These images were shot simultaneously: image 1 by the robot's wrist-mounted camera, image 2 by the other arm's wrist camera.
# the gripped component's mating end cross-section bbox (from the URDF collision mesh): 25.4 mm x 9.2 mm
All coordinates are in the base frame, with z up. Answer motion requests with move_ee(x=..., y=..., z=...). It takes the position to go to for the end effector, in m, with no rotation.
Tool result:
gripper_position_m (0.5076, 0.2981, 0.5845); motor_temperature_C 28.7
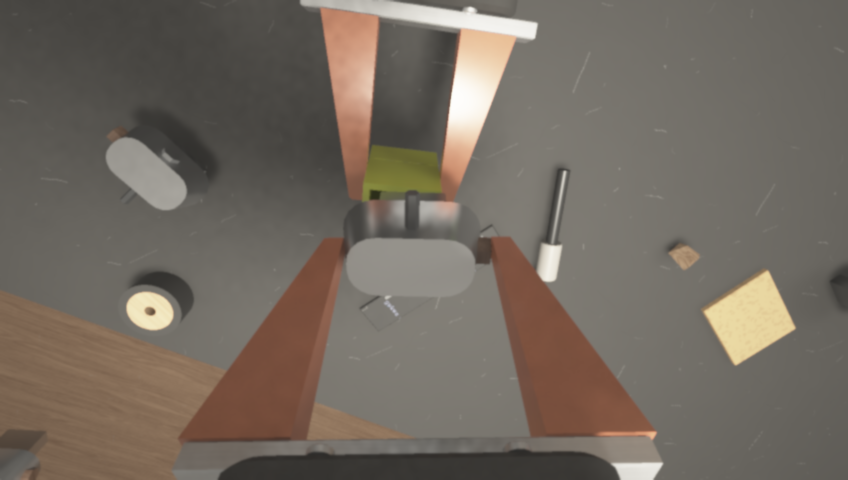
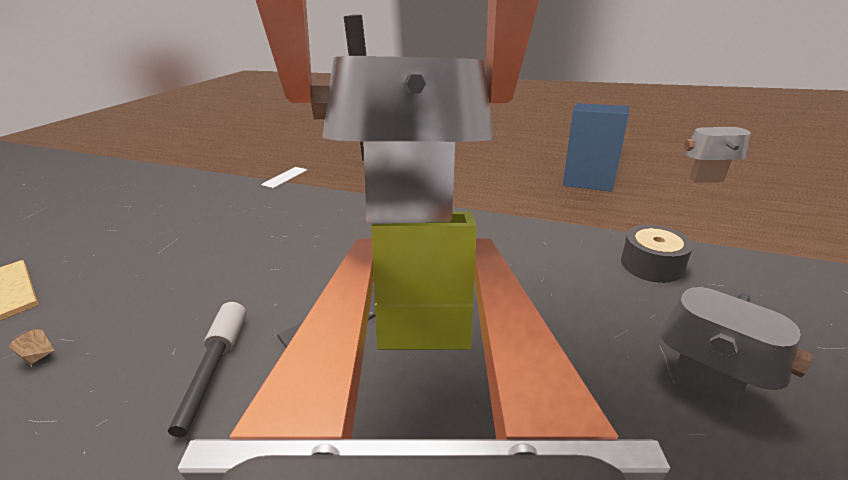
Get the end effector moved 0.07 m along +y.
move_ee(x=0.5076, y=0.3681, z=0.5845)
